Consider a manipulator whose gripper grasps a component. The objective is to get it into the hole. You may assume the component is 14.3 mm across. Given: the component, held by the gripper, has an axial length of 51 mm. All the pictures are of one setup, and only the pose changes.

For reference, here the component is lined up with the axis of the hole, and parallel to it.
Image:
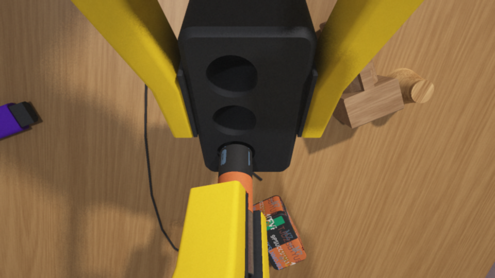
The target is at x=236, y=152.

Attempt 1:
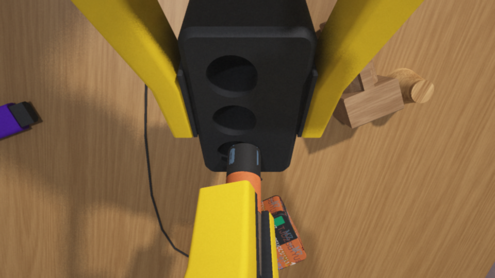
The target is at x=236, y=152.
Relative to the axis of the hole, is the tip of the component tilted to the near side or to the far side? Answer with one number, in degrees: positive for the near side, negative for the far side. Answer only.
+2.0
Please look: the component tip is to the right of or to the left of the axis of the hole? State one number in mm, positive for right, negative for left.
+3.6
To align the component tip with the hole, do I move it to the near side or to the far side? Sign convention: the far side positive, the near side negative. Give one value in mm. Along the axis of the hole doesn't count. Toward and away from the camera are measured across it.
+1.5
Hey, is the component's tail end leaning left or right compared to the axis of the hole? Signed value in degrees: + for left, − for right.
+1.1
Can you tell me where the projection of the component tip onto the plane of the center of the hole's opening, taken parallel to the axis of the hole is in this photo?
x=244, y=151
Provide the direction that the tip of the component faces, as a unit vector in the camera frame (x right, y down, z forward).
[0.02, -0.80, 0.60]

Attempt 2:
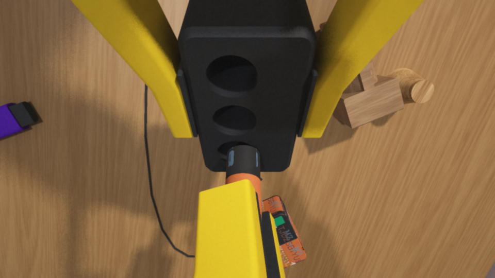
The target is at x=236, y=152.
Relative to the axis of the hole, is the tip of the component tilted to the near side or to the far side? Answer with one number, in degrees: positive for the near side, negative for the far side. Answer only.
0.0
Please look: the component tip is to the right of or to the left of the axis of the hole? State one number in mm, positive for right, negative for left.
+3.2
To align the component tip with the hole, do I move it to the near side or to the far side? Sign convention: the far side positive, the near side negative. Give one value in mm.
+1.6
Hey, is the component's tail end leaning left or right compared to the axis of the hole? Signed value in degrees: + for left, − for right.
0.0
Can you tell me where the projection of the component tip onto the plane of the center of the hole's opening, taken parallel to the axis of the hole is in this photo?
x=243, y=150
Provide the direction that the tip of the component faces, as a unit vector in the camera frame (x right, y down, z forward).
[0.00, -0.78, 0.63]

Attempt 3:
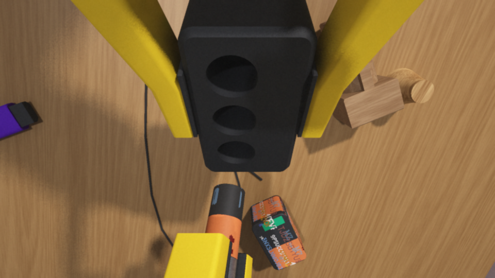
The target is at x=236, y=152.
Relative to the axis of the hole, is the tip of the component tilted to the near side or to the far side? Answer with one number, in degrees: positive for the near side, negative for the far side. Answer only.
+3.0
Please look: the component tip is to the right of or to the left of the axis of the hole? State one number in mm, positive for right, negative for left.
-2.3
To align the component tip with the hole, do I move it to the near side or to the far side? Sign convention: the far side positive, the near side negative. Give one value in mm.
-11.7
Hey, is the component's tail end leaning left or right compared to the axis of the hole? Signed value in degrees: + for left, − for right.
+5.8
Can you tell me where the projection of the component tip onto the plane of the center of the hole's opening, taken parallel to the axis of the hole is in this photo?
x=230, y=166
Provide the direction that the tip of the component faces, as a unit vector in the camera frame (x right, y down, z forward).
[0.10, -0.80, 0.59]
